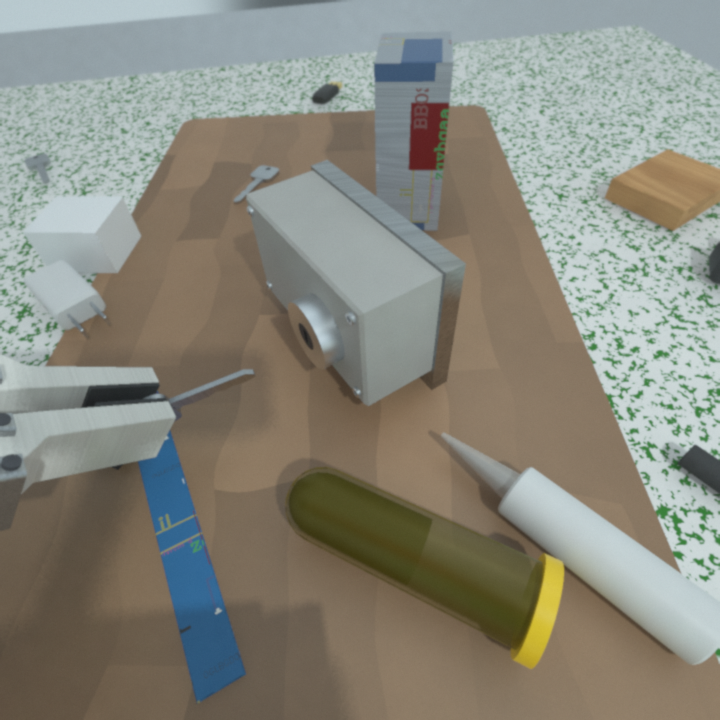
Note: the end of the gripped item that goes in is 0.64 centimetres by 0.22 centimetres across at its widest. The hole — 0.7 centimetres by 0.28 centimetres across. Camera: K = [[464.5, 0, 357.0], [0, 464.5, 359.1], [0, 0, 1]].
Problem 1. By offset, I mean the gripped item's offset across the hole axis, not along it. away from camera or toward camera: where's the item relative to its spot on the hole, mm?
toward camera, 4 mm
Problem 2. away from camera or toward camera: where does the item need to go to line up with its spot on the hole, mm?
away from camera, 4 mm
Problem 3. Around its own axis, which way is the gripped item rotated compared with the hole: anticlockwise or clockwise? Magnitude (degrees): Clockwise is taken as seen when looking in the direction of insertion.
Hard to tell from this view: somewhere between 16.0° clockwise and 13.0° anticlockwise. I'd look again from closer, or from another side.
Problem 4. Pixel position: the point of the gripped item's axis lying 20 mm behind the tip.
x=206, y=391
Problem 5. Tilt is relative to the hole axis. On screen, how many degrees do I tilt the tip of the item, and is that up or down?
4.6°, up
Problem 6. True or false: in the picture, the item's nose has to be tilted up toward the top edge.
True
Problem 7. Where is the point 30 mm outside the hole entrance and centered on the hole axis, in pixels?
x=239, y=368
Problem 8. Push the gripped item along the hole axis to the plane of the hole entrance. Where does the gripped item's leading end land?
x=312, y=344
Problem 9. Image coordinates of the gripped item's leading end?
x=254, y=372
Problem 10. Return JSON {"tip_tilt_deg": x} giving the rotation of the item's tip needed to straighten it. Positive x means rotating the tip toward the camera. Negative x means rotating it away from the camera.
{"tip_tilt_deg": -18.6}
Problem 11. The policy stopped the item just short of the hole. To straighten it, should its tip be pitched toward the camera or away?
Its tip should be pitched away from the camera.
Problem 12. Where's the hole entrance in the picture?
x=305, y=336
